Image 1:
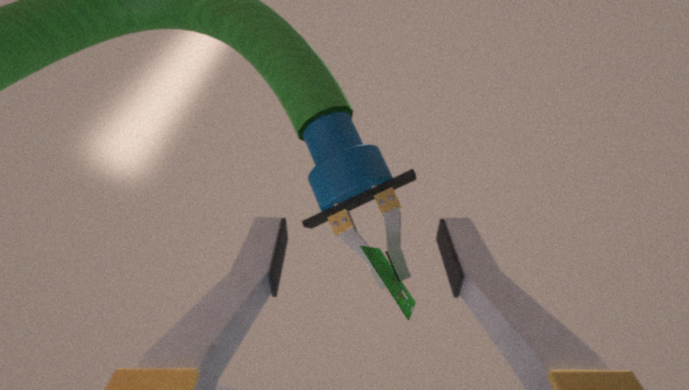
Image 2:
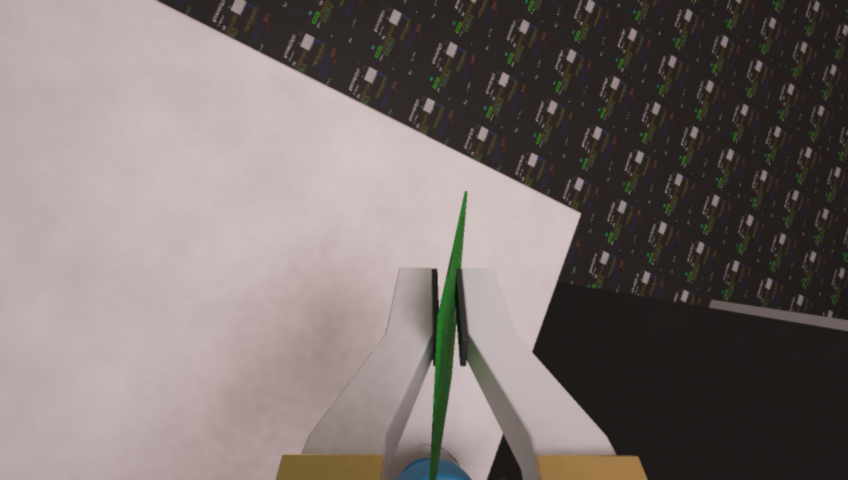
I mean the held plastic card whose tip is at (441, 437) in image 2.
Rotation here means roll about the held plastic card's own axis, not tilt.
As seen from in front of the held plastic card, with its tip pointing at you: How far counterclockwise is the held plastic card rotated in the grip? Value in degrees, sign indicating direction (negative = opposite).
10
